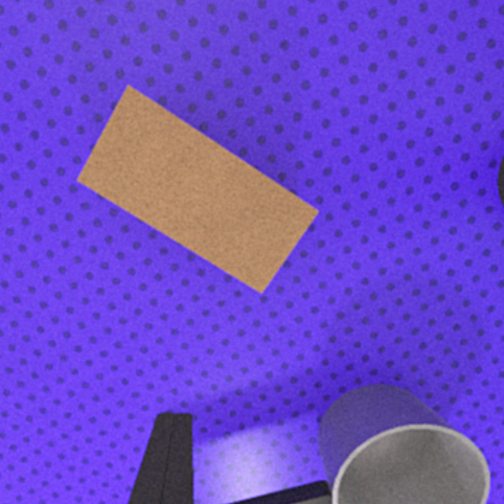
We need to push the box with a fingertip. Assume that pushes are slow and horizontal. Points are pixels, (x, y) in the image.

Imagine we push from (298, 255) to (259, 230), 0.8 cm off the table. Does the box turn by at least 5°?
No.
